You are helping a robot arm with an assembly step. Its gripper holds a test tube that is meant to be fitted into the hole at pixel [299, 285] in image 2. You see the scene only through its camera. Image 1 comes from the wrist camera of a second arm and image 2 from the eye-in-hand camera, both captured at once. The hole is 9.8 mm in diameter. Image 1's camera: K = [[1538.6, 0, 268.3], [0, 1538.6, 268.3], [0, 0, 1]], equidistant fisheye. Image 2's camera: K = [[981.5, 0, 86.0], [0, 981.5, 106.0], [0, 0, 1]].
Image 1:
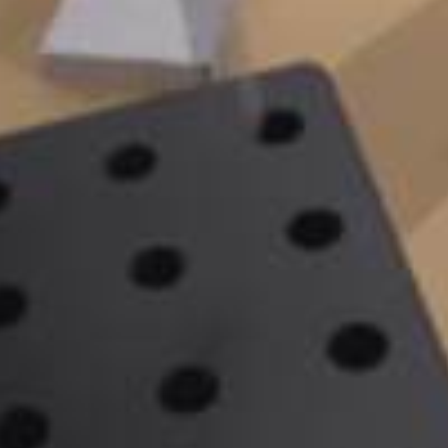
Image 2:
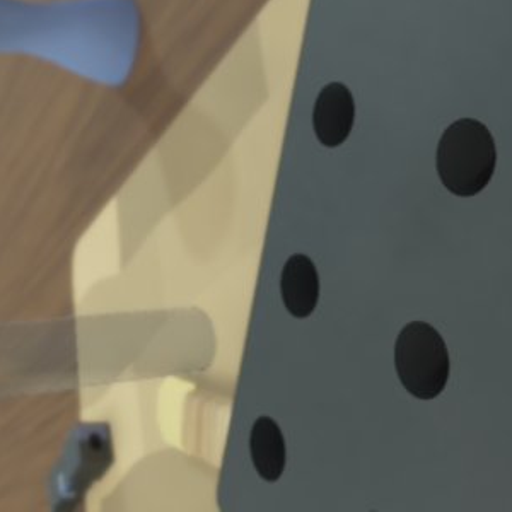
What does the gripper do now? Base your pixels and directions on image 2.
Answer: Tilt the test tube's back end 5° toward the top of the picture, pivoting on its tip. Shift the test tube 7.4 mm toward the top of the picture and 7.4 mm to the far side. Then slide it straight in.
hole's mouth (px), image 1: (314, 228)
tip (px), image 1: (235, 127)
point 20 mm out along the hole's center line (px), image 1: (303, 139)
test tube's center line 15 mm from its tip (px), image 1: (219, 48)
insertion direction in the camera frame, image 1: [0.11, 0.68, 0.73]
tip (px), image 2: (200, 338)
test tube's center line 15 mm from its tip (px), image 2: (99, 349)
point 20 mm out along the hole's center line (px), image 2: (184, 283)
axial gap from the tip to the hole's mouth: 22.0 mm
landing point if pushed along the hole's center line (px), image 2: (332, 337)
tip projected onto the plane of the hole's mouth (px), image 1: (252, 225)

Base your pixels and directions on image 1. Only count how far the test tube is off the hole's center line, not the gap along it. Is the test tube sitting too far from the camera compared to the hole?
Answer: Yes
